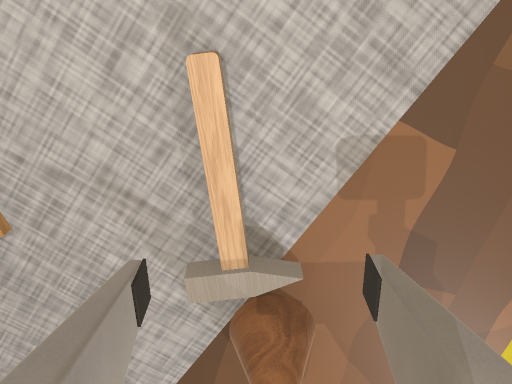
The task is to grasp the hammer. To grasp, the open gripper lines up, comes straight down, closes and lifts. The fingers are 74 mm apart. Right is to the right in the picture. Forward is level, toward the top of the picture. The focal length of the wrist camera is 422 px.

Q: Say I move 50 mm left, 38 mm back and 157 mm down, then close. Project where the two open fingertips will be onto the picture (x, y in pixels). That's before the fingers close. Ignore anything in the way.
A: (132, 198) and (235, 196)

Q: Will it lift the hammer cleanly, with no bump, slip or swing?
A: No.

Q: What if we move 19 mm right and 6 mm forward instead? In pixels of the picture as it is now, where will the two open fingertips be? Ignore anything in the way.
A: (204, 263) and (422, 258)

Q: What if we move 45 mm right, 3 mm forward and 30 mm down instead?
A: (276, 228) and (457, 224)

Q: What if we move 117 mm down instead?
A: (192, 167) and (315, 164)
